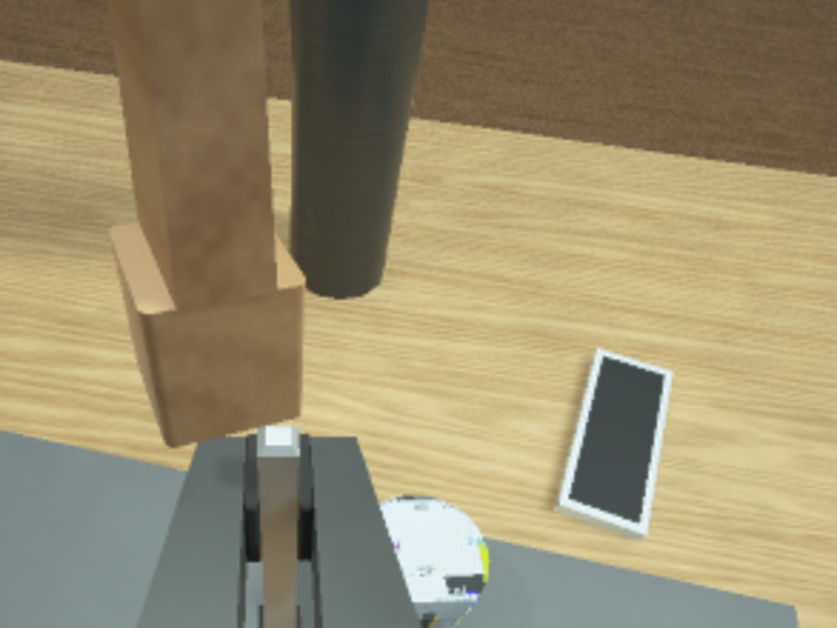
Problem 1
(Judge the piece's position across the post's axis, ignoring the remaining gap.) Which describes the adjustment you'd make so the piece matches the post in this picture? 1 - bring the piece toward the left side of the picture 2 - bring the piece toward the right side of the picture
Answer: 2

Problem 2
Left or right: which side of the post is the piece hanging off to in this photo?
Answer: left

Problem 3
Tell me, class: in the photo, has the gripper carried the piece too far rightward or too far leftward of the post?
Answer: It has carried it too far leftward.

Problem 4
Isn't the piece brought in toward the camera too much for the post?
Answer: Yes

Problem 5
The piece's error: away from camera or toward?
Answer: Toward the camera.

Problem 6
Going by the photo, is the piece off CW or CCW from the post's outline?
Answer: It's off 19° CCW.

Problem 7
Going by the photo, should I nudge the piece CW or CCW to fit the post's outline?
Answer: Nudge it 19° CW.

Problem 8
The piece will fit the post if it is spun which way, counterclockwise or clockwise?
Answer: clockwise
